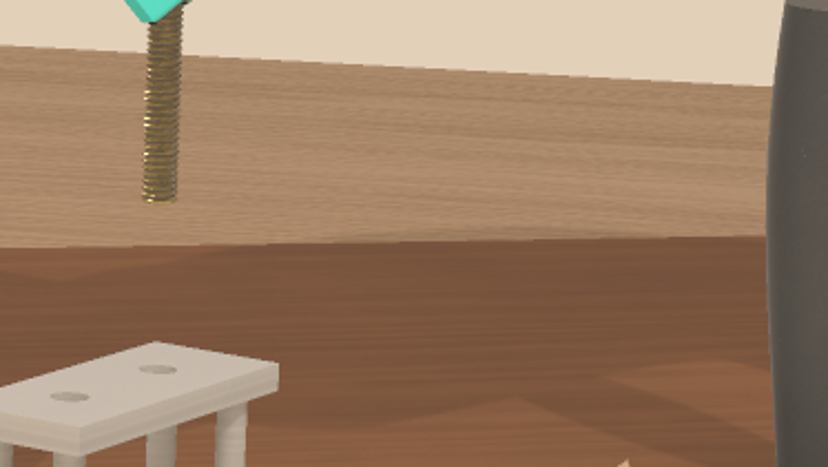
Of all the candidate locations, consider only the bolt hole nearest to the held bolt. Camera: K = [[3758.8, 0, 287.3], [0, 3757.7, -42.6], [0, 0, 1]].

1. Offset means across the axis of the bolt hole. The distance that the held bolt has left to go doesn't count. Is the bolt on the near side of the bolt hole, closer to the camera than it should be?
Yes

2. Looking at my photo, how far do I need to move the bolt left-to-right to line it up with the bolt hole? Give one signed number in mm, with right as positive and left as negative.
+0.9 mm

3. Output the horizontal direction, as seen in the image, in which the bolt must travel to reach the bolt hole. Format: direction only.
right

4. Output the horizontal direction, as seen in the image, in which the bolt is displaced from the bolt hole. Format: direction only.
left
